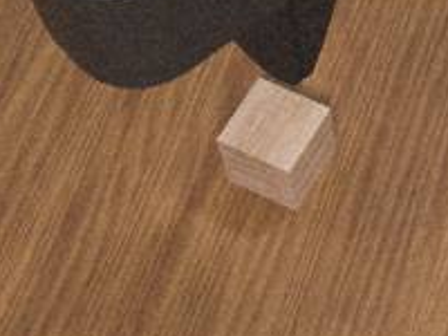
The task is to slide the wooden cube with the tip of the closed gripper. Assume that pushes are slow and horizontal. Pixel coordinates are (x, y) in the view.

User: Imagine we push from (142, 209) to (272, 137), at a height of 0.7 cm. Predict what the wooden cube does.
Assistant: It slides, and turns clockwise by about 45° (seen from above).
